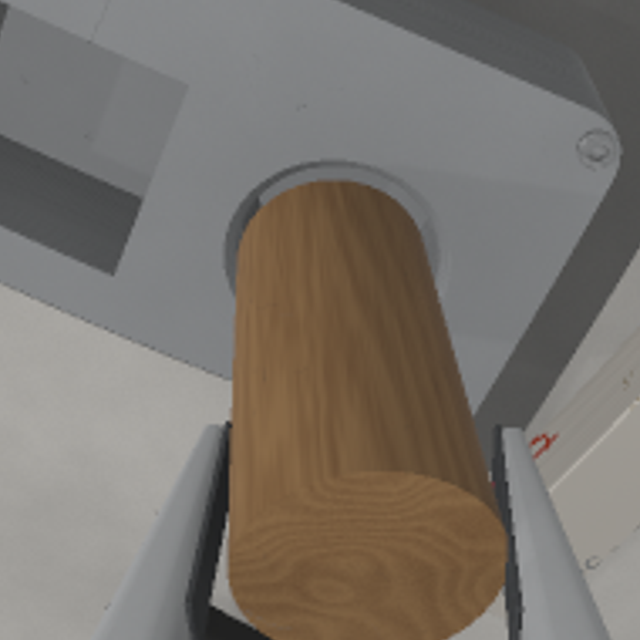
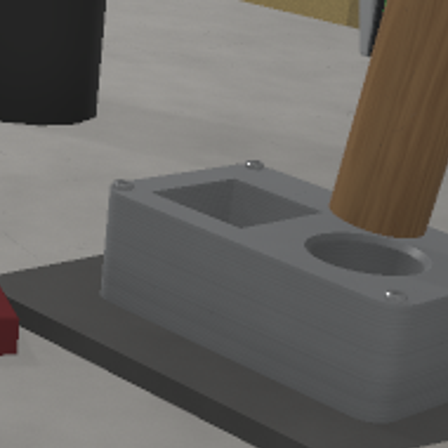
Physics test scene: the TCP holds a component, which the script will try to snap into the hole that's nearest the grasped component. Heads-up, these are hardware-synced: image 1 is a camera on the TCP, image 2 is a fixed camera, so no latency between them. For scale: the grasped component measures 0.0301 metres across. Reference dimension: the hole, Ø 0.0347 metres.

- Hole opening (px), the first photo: x=336, y=263
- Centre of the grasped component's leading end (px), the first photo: x=331, y=264
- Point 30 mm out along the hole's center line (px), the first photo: x=325, y=364
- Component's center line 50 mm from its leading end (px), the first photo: x=356, y=467
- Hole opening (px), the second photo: x=368, y=253
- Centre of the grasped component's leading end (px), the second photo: x=377, y=218
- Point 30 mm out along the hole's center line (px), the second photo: x=386, y=153
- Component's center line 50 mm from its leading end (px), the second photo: x=428, y=49
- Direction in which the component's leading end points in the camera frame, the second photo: [-0.23, 0.82, 0.52]
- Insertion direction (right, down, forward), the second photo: [-0.12, 0.86, 0.49]
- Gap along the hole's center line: 9.5 mm
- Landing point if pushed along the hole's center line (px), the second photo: x=371, y=248
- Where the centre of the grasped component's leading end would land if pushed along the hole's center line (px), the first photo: x=335, y=236
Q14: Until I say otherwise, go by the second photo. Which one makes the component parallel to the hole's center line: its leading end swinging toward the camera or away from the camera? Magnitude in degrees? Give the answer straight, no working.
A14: Toward, 1°
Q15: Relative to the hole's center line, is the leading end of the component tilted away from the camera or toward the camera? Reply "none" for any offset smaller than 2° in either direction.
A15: none
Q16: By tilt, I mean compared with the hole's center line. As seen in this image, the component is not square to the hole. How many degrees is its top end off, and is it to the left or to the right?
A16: 7 degrees, to the right
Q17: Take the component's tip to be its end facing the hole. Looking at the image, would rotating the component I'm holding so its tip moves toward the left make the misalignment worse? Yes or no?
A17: Yes
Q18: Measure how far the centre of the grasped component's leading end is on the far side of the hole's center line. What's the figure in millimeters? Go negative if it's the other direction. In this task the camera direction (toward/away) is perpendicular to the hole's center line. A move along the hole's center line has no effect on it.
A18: +5.2
